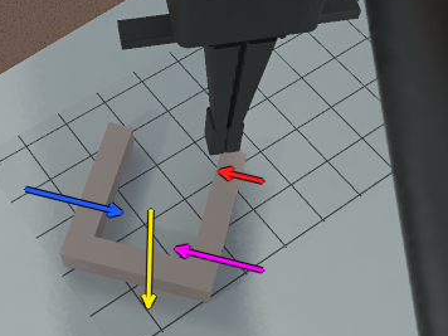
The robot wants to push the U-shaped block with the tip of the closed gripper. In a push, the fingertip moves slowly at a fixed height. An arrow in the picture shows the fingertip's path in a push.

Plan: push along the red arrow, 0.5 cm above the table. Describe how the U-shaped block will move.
It slides, and turns counterclockwise by about 15° (seen from above).

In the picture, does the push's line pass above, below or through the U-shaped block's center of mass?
Above it

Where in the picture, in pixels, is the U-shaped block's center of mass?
(152, 221)

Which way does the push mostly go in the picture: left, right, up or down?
left
